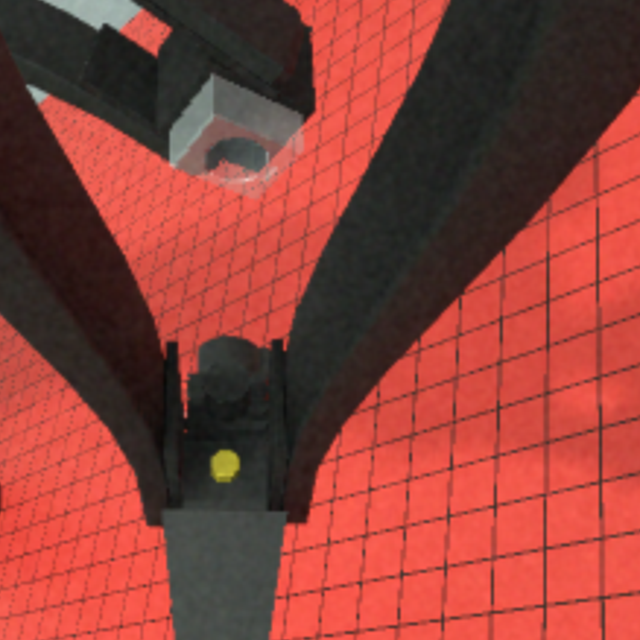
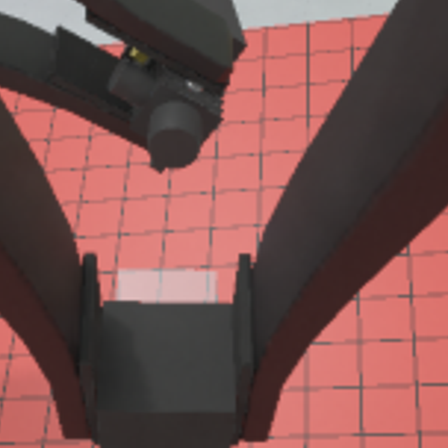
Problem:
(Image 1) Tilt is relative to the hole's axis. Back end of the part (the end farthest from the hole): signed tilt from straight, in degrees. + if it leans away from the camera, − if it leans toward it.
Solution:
3°

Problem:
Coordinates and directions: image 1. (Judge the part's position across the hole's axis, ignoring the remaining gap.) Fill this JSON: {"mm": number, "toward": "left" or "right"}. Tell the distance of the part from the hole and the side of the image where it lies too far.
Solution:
{"mm": 2, "toward": "left"}

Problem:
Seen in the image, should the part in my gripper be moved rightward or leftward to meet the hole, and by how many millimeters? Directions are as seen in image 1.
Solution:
Rightward, 2 mm

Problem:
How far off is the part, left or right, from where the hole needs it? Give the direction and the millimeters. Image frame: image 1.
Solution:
2 mm left

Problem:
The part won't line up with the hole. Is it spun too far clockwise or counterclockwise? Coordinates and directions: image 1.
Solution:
It's spun 32° too far counterclockwise.

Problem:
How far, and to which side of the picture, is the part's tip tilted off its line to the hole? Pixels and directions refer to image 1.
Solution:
2° to the right

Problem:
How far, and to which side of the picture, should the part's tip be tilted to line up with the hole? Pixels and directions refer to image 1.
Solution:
2° to the left

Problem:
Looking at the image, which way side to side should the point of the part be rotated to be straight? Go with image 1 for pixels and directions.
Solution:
Left
